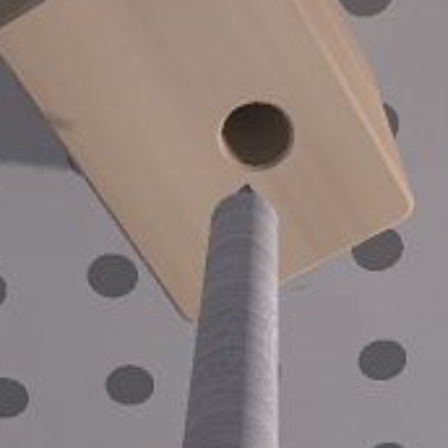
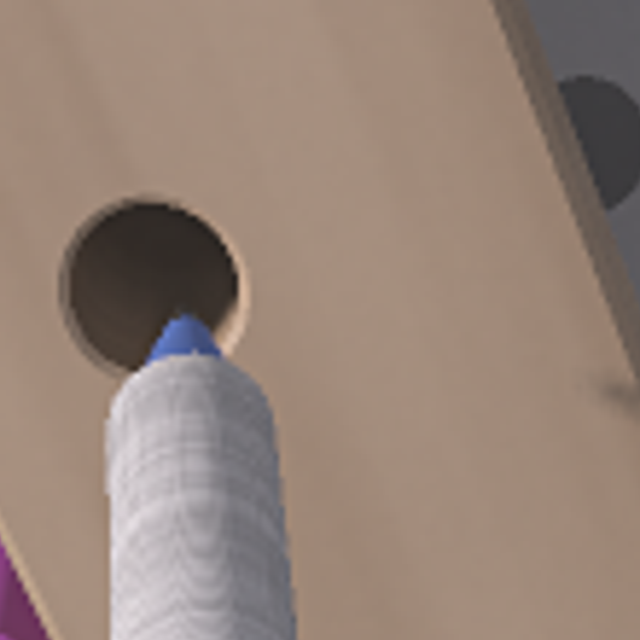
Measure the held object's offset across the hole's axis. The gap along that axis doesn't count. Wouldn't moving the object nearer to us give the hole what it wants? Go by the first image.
Yes

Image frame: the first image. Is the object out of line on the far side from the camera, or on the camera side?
On the far side from the camera, 1.8 mm.

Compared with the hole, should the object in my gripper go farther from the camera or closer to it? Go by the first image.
It should go closer to the camera.

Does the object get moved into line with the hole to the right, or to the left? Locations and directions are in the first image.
right

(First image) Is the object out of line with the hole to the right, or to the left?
left

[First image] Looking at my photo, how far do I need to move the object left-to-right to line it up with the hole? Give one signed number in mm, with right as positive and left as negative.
+1.9 mm

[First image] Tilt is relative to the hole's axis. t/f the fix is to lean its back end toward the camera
false

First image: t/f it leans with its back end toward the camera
true

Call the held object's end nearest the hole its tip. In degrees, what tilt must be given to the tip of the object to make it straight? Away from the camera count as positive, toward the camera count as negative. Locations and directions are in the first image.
-8°

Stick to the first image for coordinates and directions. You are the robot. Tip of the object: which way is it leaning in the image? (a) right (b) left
a

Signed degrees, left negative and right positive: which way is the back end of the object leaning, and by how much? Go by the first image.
-3°
